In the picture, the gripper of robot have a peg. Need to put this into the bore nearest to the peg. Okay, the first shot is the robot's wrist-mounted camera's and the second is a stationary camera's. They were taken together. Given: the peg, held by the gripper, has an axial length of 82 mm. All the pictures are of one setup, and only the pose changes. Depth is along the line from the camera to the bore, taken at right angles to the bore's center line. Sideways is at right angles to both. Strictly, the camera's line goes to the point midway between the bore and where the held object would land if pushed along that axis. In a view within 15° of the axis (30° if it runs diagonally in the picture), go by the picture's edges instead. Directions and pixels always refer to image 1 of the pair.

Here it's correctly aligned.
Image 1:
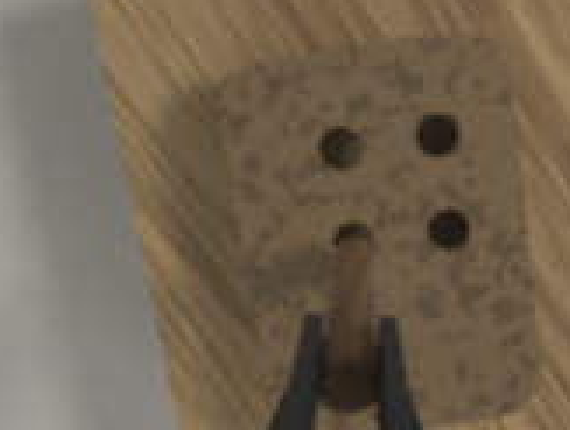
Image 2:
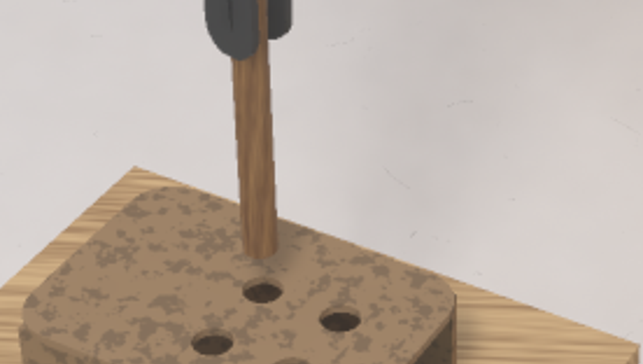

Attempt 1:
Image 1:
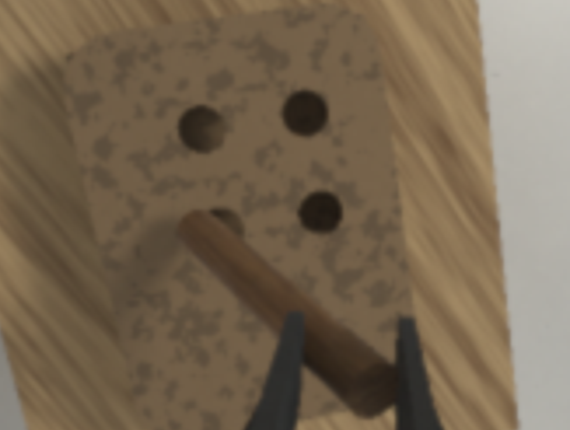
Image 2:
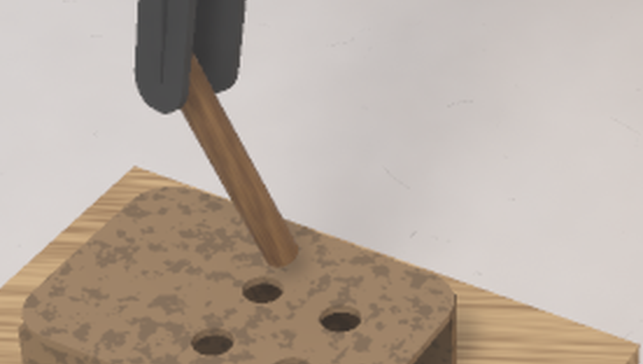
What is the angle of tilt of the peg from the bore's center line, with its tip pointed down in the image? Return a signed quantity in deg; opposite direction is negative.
-7

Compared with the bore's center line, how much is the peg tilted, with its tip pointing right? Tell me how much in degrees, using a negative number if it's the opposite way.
-19

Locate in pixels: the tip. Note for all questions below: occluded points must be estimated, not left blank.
[195, 228]

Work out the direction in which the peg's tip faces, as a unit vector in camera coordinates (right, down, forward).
[-0.51, -0.33, 0.79]

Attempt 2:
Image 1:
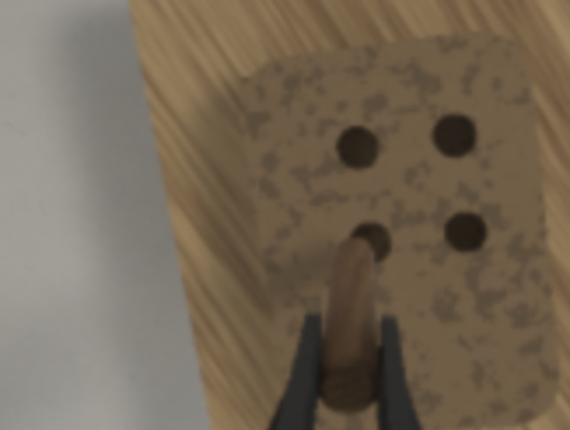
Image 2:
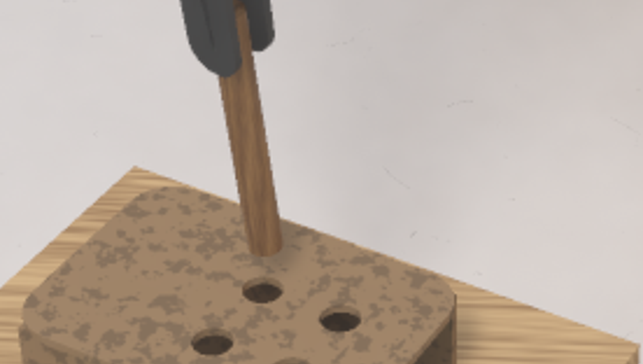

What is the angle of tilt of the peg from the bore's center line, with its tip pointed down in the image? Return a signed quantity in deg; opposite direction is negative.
0

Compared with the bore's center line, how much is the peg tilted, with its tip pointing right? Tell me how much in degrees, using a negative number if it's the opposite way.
-7

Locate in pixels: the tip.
[354, 255]

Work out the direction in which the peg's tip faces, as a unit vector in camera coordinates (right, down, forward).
[-0.02, -0.24, 0.97]

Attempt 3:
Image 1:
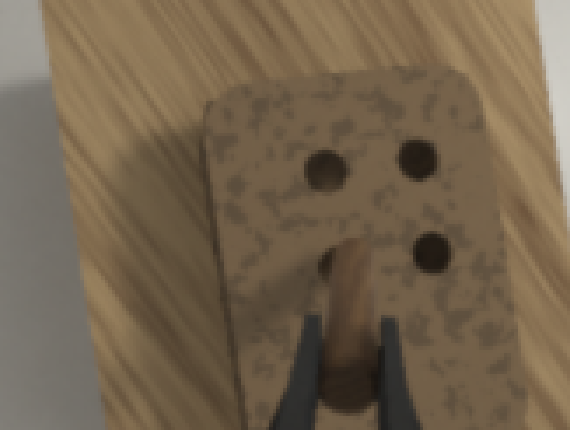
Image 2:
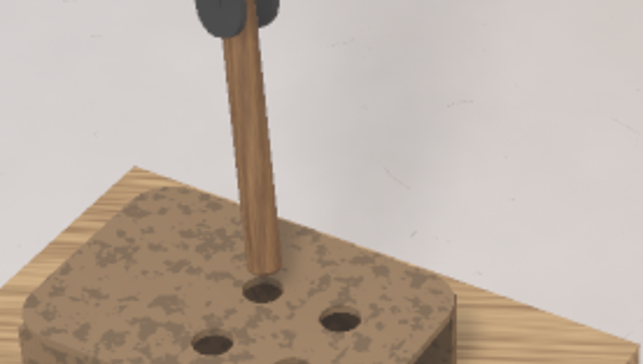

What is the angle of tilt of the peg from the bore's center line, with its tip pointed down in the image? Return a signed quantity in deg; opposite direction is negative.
-16

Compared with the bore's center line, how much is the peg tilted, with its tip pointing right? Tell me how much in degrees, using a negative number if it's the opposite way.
+12

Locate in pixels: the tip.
[354, 255]

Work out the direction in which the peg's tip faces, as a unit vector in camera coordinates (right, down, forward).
[-0.02, -0.24, 0.97]

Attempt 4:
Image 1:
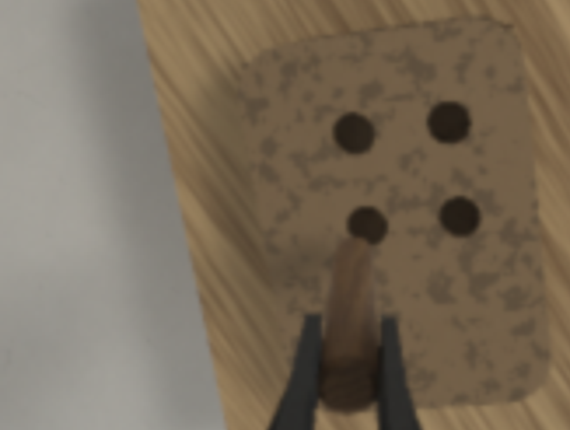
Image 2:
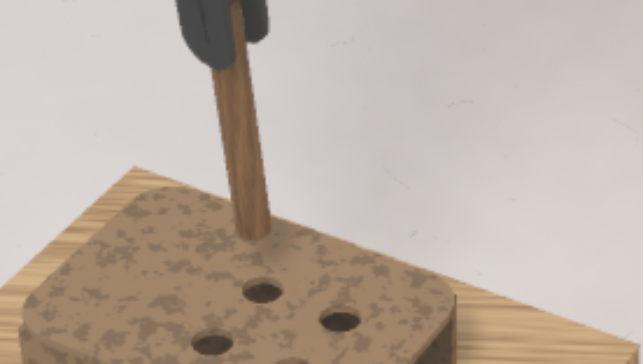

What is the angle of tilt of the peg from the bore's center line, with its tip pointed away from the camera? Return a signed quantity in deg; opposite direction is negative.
+8

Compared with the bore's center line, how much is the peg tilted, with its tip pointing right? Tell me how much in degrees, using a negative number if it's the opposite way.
-6

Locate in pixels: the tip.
[354, 255]

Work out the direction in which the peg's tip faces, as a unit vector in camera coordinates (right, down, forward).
[-0.02, -0.24, 0.97]

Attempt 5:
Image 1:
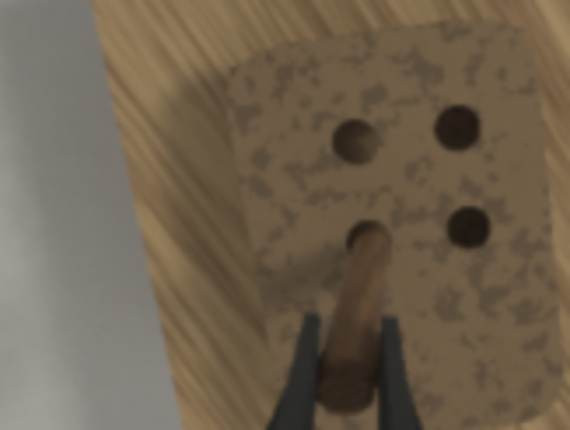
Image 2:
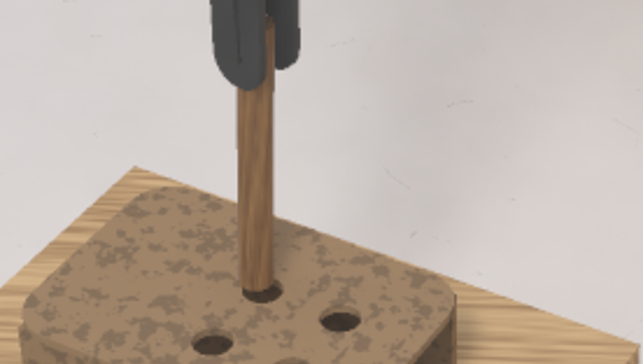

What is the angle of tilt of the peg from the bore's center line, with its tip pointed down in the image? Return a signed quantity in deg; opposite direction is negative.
0

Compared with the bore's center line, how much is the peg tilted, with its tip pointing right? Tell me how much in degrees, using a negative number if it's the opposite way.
+3

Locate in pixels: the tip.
[372, 250]

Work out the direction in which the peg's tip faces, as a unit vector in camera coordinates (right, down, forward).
[0.04, -0.26, 0.97]
